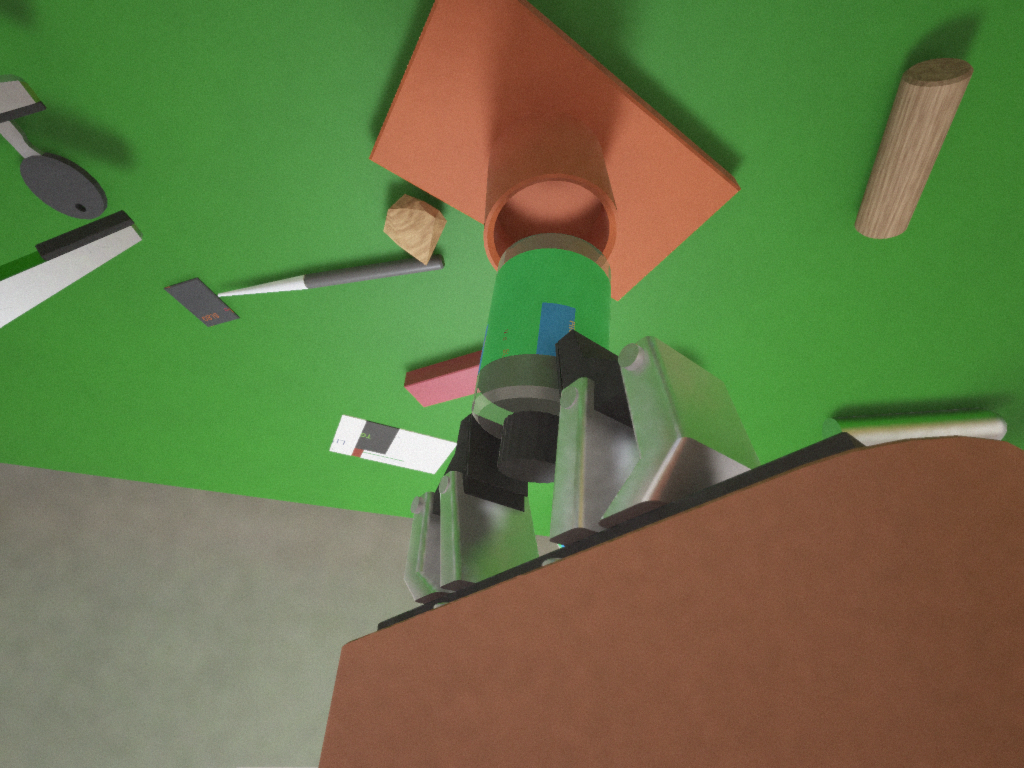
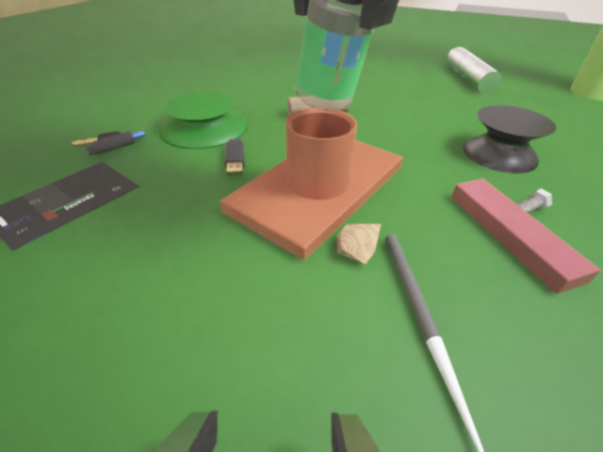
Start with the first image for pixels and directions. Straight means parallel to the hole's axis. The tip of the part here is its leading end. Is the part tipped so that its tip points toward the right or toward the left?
Its tip points toward the right.

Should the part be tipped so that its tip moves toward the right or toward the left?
Its tip should move toward the left.

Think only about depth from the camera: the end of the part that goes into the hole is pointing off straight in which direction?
Toward the camera

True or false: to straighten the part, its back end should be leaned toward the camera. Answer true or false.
true
